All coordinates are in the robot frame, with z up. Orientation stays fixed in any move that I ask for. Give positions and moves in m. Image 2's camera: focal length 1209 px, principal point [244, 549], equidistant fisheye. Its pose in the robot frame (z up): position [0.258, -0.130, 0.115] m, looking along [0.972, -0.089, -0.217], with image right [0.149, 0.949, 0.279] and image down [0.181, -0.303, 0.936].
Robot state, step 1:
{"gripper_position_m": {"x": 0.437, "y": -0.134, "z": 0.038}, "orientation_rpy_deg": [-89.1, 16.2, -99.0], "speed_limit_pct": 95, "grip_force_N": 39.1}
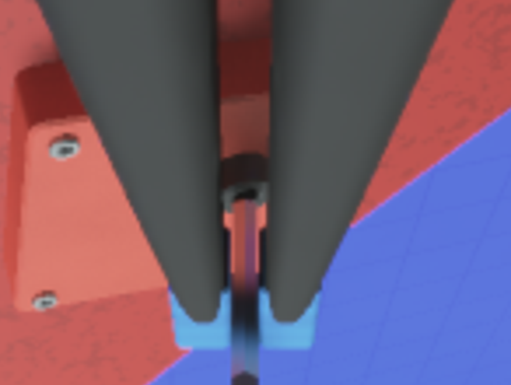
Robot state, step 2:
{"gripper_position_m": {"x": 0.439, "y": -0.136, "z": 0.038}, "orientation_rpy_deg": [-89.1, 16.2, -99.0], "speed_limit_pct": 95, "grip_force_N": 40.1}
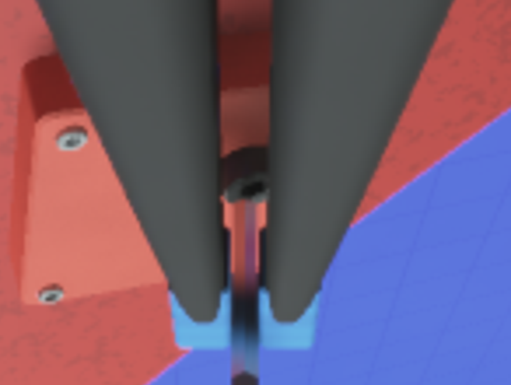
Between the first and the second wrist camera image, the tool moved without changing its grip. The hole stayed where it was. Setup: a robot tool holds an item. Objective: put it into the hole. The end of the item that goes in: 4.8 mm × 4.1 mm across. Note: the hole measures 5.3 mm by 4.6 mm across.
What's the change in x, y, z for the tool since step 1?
{"x": 0.002, "y": -0.002, "z": 0.000}

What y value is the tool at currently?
-0.136

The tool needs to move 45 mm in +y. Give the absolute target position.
{"x": 0.439, "y": -0.091, "z": 0.038}
